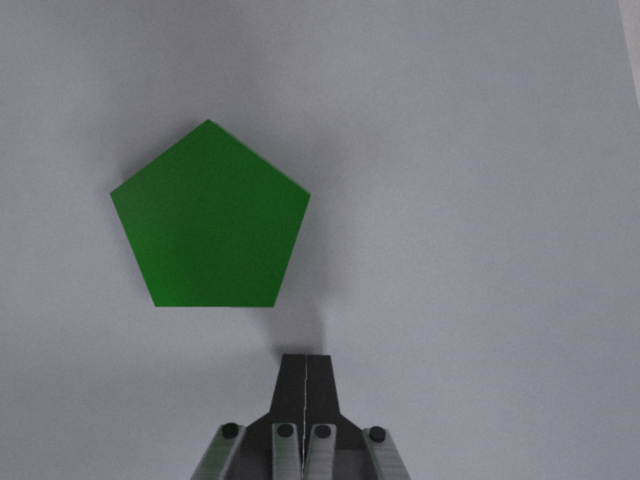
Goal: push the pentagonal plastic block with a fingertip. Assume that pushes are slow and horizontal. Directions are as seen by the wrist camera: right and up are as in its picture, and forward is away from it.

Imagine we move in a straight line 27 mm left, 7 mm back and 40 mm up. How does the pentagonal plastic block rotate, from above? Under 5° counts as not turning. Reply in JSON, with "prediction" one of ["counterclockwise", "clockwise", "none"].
{"prediction": "none"}
